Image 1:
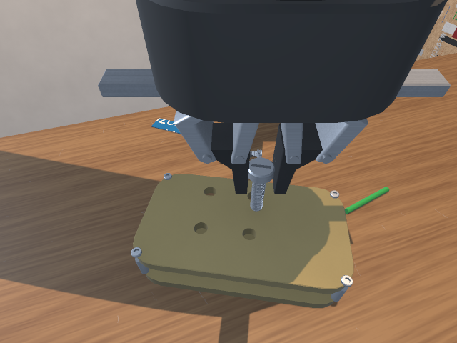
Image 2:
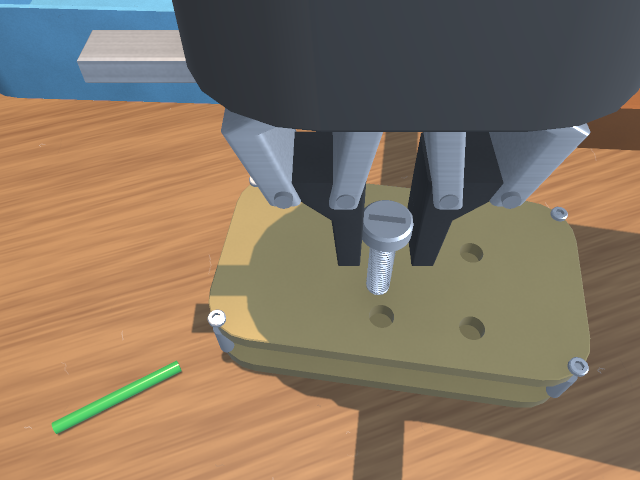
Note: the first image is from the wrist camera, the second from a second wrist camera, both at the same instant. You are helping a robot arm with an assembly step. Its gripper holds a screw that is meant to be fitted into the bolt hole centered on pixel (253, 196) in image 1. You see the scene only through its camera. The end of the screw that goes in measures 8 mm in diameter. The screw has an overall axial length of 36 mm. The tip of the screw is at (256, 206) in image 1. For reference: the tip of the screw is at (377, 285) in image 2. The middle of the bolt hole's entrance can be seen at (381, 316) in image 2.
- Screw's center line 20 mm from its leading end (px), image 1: (258, 185)
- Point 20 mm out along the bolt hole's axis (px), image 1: (255, 175)
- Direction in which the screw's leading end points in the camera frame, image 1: [0.00, 0.67, 0.74]
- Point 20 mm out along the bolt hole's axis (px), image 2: (387, 286)
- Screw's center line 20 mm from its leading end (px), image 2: (382, 251)
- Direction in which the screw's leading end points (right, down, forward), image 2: [0.00, 0.59, 0.81]
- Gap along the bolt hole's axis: 2.4 mm
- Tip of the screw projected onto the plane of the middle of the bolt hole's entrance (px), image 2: (377, 288)
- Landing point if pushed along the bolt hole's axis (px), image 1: (256, 208)
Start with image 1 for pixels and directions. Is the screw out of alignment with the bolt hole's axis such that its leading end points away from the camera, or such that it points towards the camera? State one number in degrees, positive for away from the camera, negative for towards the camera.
1
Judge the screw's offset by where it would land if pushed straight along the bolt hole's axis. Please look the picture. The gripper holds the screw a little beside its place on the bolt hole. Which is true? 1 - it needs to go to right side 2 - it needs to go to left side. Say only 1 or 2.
2
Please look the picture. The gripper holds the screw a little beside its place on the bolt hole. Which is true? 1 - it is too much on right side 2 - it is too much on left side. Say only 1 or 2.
1
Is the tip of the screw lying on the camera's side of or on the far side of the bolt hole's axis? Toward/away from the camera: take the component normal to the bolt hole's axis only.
Camera's side
